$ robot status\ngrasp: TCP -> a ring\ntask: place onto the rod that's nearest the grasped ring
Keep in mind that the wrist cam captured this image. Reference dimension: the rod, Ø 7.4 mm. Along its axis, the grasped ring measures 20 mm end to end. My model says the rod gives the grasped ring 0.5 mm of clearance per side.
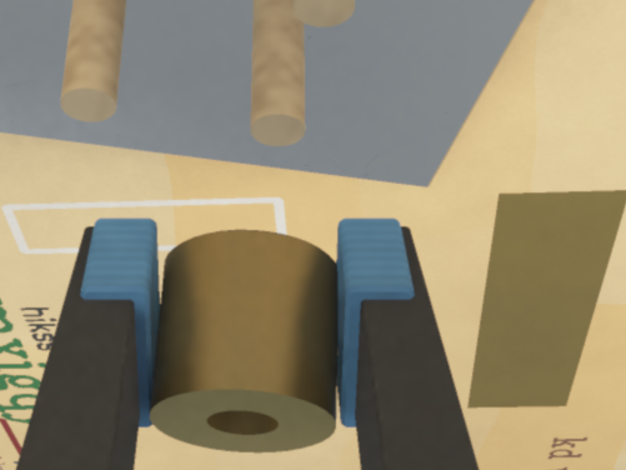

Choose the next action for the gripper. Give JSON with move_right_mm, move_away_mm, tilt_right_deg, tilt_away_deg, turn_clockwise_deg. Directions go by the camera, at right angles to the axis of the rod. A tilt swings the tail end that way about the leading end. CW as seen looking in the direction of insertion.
{"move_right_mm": 3.2, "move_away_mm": 1.2, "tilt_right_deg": 2, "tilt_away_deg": -4, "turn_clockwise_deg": 0}
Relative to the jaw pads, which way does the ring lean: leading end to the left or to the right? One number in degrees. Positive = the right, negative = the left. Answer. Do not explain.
3
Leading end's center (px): (251, 269)
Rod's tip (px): (277, 130)
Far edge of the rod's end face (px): (277, 146)
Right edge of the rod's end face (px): (305, 130)
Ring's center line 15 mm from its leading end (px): (244, 383)
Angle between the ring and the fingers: 31 deg
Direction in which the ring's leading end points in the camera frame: [0.05, -0.86, 0.51]
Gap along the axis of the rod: 22.3 mm
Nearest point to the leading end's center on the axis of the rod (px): (277, 274)
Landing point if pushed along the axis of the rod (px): (254, 124)
